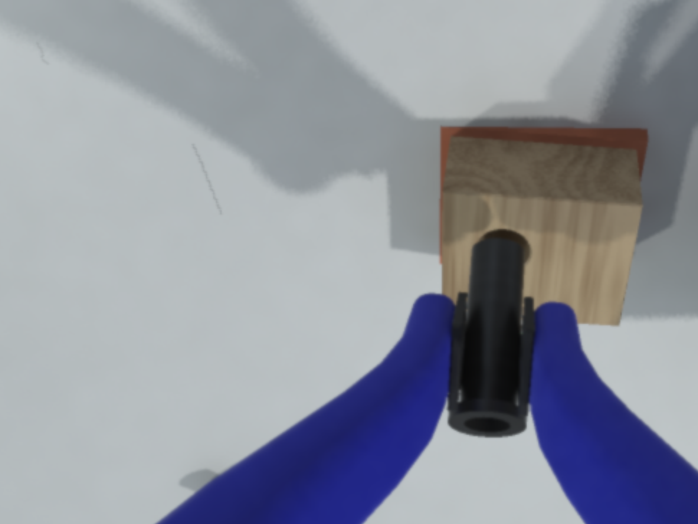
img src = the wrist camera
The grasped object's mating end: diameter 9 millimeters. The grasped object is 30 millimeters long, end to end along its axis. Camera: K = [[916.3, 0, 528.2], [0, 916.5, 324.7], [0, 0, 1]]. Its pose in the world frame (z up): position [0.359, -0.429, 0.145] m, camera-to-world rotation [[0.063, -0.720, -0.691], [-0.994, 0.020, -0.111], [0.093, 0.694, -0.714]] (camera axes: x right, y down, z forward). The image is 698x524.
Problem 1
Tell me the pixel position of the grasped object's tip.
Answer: (498, 252)

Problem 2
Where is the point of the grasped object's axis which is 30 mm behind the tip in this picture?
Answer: (487, 422)

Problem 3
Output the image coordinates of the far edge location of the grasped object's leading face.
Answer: (497, 265)

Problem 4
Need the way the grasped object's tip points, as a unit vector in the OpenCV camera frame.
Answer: [0.04, -0.90, 0.43]

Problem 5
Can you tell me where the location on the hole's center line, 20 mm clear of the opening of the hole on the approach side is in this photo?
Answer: (497, 329)

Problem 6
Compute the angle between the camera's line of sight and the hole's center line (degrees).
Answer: 39 degrees

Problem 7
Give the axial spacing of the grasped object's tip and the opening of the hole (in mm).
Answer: 8.5 mm

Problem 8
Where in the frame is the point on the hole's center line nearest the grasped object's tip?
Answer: (501, 283)

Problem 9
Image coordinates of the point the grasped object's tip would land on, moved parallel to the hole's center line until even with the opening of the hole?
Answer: (500, 221)

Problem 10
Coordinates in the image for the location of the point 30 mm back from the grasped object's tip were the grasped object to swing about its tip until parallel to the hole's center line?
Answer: (489, 384)

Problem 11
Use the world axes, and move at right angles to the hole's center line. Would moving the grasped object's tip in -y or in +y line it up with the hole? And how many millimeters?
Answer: -y, 0.7 mm

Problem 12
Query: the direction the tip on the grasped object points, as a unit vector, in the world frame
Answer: [0.36, -0.11, -0.93]

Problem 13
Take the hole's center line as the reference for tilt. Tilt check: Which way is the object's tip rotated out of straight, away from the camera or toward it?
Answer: The tip is rotated 21° toward the camera.

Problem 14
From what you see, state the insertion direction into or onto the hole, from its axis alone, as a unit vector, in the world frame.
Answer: [0.00, -0.11, -0.99]

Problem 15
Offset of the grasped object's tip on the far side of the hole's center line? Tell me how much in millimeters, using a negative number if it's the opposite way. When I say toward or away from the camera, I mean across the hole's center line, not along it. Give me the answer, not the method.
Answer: -6.8

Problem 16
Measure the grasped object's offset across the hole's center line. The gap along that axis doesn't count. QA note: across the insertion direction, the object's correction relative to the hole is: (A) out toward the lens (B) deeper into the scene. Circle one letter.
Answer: B

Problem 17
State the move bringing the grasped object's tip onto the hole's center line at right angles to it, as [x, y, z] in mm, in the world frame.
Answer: [-6.8, -0.7, 0.1]

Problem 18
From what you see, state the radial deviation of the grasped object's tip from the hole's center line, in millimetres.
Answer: 6.8 mm
